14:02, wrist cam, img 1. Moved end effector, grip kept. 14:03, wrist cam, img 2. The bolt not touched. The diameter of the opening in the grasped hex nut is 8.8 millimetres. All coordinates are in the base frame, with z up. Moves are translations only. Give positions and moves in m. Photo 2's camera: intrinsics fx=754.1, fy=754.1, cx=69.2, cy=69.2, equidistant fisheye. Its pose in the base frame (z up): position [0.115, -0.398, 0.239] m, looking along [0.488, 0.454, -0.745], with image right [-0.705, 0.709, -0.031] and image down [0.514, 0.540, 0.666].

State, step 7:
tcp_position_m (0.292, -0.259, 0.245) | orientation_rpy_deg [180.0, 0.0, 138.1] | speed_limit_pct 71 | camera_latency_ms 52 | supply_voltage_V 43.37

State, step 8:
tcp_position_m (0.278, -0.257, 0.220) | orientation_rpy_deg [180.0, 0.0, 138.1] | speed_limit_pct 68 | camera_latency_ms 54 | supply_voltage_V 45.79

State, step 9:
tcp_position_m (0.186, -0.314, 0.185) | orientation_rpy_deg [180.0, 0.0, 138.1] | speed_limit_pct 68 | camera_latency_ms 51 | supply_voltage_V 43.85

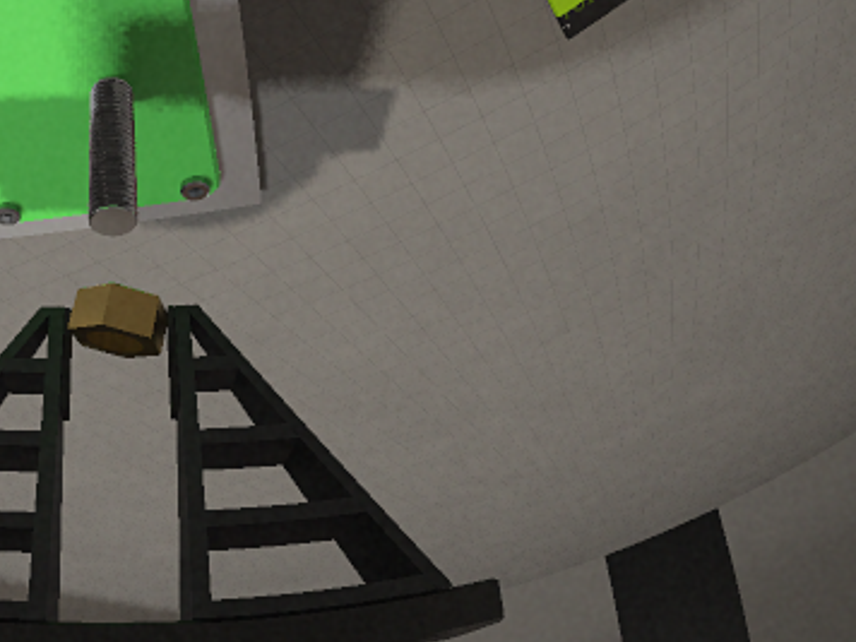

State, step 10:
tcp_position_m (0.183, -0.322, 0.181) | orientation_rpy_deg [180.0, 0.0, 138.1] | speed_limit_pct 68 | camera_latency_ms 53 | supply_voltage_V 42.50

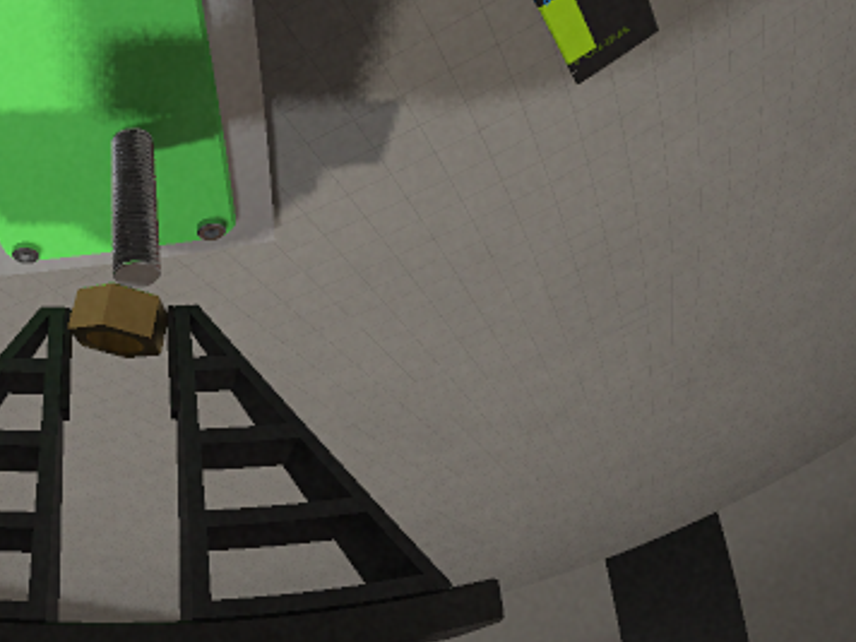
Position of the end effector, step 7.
(0.292, -0.259, 0.245)
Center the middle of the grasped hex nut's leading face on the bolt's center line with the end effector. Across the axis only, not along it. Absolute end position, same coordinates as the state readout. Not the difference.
(0.184, -0.318, 0.181)
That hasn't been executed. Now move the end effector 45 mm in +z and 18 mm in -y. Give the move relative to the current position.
(0.000, -0.018, 0.045)
